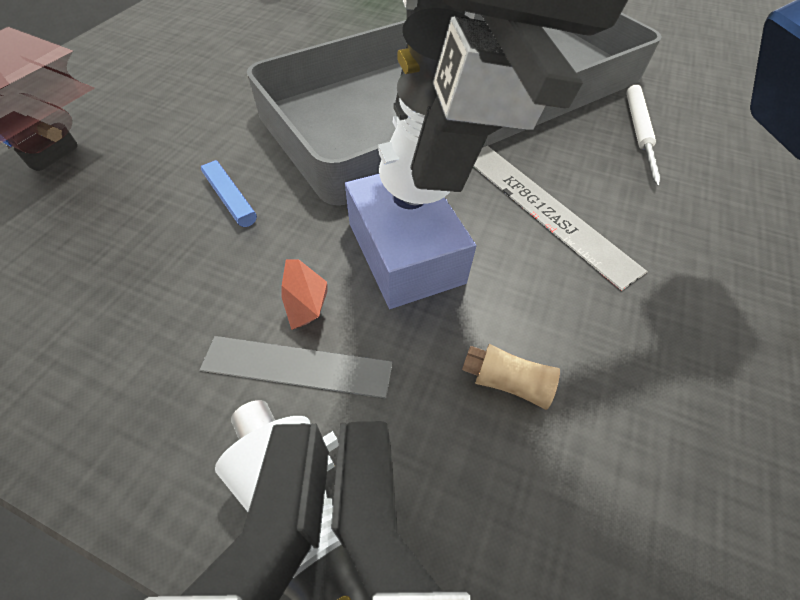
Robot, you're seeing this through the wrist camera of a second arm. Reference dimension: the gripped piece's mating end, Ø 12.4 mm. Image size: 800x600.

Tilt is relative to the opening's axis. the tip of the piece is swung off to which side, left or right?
left
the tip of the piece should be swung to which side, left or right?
right
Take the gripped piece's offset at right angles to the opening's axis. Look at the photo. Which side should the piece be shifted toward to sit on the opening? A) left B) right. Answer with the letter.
A
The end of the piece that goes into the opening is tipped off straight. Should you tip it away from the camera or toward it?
toward
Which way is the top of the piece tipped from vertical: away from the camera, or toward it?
toward
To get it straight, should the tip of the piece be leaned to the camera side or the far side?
Lean it 9° to the camera side.
